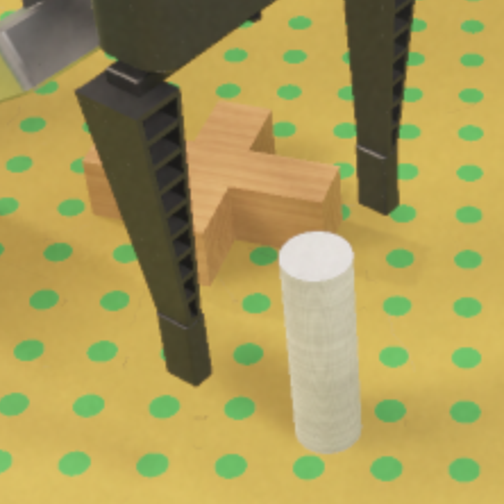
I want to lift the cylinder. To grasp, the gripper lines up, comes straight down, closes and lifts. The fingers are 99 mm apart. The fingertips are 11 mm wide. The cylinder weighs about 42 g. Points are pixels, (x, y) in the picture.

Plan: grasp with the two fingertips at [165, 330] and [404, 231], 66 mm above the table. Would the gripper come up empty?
Yes
